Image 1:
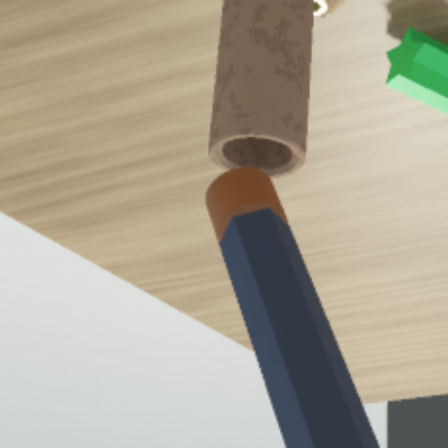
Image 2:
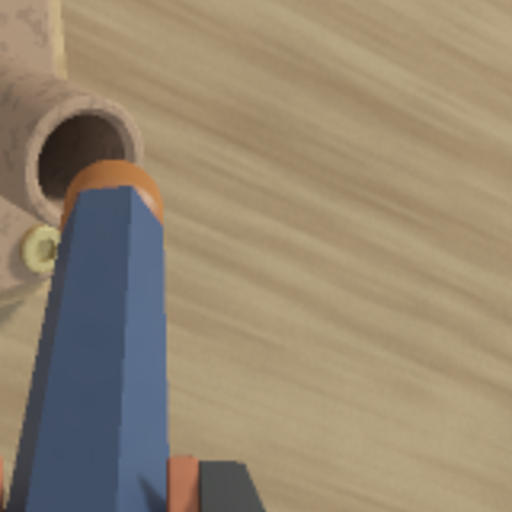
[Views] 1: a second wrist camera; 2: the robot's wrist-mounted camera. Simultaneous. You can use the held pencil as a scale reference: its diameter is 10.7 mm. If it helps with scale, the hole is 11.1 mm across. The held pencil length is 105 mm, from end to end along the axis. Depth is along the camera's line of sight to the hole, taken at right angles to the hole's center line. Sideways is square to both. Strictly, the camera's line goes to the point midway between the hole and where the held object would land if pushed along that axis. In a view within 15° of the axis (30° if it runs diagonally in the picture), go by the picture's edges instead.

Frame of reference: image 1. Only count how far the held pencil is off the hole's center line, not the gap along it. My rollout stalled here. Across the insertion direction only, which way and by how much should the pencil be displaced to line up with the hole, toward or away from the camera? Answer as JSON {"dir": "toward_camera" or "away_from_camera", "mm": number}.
{"dir": "away_from_camera", "mm": 1}
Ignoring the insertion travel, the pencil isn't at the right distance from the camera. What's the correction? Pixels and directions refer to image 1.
Move it farther from the camera.
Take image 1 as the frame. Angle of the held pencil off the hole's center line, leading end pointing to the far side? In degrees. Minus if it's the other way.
+25
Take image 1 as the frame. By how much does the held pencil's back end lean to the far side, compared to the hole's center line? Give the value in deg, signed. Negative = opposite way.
-25
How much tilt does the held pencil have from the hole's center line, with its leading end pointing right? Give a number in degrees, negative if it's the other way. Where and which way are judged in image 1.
-16
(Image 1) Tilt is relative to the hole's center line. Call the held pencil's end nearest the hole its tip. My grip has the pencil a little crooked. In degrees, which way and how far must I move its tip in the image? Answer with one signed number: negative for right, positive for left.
-16°
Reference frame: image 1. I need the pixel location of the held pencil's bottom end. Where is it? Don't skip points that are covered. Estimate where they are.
[238, 191]
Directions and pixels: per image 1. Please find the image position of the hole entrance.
[257, 157]
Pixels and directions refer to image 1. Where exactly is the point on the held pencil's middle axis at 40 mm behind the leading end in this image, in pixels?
[309, 384]
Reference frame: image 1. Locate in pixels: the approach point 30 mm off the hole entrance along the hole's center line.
[243, 338]
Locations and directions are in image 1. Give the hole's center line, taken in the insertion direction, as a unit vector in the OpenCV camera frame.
[-0.01, -0.89, 0.45]
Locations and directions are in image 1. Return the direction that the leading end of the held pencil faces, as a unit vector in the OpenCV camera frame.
[-0.36, -0.62, 0.70]
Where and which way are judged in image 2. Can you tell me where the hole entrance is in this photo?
[85, 165]
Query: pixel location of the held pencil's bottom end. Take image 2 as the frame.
[113, 207]
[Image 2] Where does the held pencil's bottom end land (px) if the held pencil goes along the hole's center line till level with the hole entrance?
[84, 190]
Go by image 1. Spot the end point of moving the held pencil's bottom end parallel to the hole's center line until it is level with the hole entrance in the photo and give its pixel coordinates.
[241, 151]
